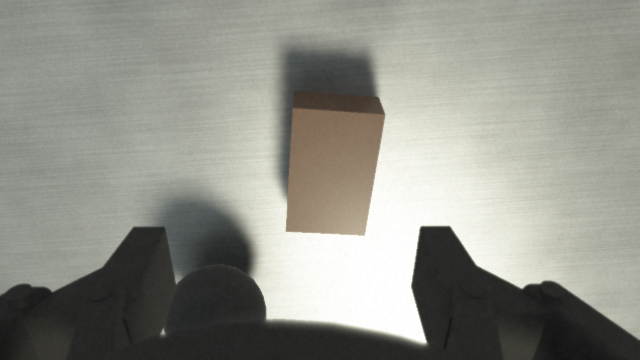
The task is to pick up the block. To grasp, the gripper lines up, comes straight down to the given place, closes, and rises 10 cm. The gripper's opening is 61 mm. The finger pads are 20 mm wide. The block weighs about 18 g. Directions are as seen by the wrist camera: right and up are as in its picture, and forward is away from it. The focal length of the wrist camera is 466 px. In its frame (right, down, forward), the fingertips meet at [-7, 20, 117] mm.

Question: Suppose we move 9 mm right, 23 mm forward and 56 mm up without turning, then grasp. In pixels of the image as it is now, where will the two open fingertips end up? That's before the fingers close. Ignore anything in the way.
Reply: [227, 58] and [430, 59]

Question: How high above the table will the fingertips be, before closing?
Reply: 9 mm

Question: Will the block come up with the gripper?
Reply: No.

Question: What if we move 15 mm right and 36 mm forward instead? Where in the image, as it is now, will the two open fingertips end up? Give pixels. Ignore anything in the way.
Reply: [252, 240] and [438, 240]

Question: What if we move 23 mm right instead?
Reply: [263, 259] and [505, 258]

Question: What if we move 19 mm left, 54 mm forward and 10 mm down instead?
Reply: [167, 261] and [334, 260]

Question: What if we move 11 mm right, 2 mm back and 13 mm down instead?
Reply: [211, 314] and [458, 312]

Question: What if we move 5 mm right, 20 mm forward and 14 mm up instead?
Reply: [210, 199] and [418, 199]

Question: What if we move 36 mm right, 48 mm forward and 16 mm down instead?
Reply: [317, 280] and [489, 279]

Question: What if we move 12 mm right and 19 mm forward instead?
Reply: [233, 249] and [442, 248]
